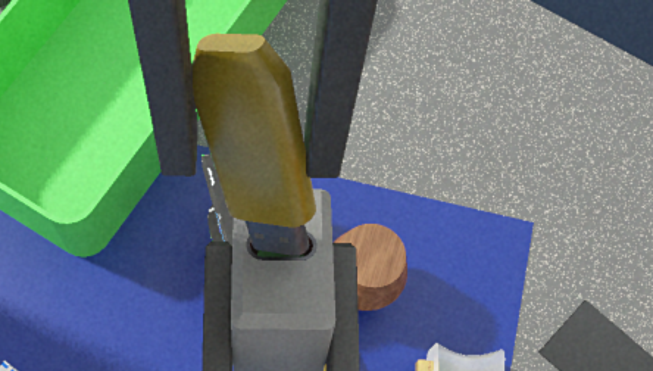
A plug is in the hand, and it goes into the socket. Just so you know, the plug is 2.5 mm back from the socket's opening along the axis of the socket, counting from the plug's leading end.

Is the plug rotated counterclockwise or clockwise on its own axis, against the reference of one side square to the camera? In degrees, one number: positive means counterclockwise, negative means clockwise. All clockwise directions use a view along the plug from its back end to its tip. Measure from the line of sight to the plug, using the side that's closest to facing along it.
-32.3

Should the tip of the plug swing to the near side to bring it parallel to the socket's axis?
no

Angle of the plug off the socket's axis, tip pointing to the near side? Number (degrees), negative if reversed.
14.3

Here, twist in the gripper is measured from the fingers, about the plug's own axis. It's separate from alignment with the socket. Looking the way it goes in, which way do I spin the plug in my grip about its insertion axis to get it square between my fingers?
Counterclockwise

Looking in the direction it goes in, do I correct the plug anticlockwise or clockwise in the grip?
anticlockwise

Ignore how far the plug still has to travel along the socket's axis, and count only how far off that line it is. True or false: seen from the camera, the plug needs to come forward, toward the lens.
False

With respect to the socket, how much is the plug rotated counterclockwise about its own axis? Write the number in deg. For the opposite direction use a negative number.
-22.1

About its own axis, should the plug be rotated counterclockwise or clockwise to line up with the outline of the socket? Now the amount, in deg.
counterclockwise, 22.1 degrees

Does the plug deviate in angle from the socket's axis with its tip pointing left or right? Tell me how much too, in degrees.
right, 13.7 degrees

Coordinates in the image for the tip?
[280, 244]

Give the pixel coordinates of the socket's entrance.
[281, 245]

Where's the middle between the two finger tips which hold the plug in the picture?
[250, 153]

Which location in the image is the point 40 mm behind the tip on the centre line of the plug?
[238, 75]

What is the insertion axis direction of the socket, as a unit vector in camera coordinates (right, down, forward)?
[-0.01, 0.40, 0.92]

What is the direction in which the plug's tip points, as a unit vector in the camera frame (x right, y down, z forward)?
[0.21, 0.61, 0.76]

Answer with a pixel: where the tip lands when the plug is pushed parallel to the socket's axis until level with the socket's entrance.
[279, 251]

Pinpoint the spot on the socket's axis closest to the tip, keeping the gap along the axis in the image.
[282, 238]

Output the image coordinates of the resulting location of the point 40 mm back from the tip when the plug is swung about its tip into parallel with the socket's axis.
[290, 114]
